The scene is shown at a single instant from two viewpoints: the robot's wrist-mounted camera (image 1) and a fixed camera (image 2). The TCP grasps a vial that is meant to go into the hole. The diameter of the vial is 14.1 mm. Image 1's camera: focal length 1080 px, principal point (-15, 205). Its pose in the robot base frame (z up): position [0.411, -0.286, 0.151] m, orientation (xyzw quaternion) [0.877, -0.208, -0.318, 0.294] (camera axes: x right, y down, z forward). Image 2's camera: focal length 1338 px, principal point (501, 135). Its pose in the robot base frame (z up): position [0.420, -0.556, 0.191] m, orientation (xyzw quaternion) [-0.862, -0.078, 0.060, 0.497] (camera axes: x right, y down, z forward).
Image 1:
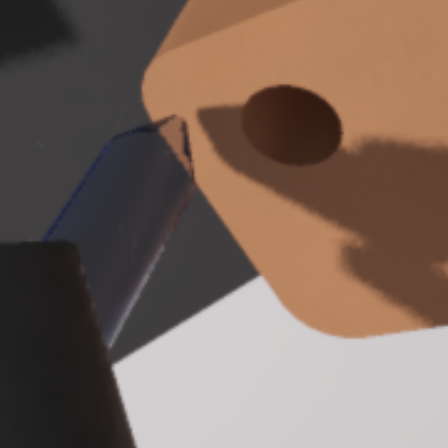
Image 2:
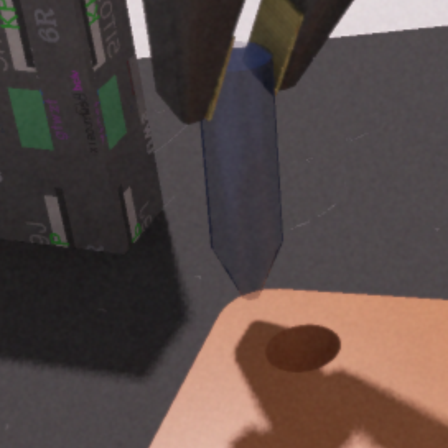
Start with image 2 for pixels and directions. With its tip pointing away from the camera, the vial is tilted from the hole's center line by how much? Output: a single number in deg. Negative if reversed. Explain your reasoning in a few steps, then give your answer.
If it were straight, the vial would be seen about 54° from end-on
It's seen about 57° from end-on
Its back end leans 57 - 54 = 3° farther from the camera, so its tip points closer to the camera
Answer: -3
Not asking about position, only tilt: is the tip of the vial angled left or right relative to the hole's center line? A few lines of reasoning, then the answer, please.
Tip at (250, 295)
50 mm back along its center line: (234, 67)
If it were straight, that would be at (218, 74)
The difference has a component of 17.1 px right
At about 5.57 px/mm, that's 17.1 / 5.57 = 3.1 mm
Its back end leans asin(3.1 / 50) = 4° that way, so its tip points left
Answer: Left
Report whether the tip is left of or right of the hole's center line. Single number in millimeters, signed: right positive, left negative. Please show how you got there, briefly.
Tip at (250, 295), hole at (303, 347)
Gap along the axis ≈ 5.1 mm
Pushed straight in, it lands at (253, 315)
Its miss has a component of 44.6 px left
Scale that way ≈ 5.11 px/mm
Offset = 44.6 / 5.11 = 8.7 mm
Answer: -8.7
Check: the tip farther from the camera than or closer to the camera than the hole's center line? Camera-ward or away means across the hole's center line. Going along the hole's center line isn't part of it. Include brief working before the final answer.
Image 2: tip at (250, 295), hole at (303, 347)
Image 1: tip at (176, 124), hole at (290, 126)
Let g be the gap along the axis, d the offset away from image 2's camera, and s the offset to the right in image 2
s ≈ -8.7 mm
In image 2 it looks 11.9 mm out along the axis: 0.79 g + 0.62 d + 0.01 s = 11.9
In image 1 it looks -15.3 mm across the axis (right is positive): -0.93 d + 0.38 s = -15.3
Solving: g = 5.1 mm, d = 12.9 mm
Answer: Farther
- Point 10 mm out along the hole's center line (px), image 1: (272, 169)
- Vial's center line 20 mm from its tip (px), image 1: (128, 204)
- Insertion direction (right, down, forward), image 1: [0.44, -0.65, 0.63]
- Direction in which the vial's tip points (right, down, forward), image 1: [0.44, -0.59, 0.68]
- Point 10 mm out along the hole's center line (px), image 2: (298, 306)
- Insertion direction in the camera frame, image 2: [0.03, 0.87, 0.50]
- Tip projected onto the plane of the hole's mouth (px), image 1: (187, 104)
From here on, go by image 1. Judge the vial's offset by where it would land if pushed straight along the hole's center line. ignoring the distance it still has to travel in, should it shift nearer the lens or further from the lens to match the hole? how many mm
nearer the lens, 4.3 mm
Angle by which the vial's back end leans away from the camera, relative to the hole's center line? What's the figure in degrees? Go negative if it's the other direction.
-4
